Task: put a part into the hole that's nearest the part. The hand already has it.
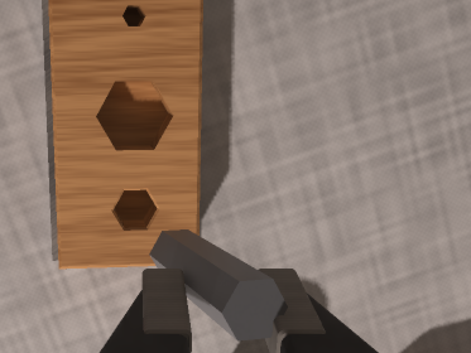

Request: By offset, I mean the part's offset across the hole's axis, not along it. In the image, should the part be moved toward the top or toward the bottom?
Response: Top

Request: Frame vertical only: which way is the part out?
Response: Toward the bottom

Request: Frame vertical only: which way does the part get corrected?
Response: Toward the top

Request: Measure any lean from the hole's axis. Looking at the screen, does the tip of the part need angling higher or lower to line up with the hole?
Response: Higher

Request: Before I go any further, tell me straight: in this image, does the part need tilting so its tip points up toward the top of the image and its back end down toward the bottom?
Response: Yes

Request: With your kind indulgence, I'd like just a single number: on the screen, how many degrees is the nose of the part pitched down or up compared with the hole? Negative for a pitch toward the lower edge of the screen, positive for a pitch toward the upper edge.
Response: -2°

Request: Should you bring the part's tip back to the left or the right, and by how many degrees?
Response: The right, 9°

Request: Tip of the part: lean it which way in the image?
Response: Right

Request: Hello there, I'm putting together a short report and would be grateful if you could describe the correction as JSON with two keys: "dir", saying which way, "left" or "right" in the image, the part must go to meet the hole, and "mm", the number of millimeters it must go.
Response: {"dir": "left", "mm": 5.8}
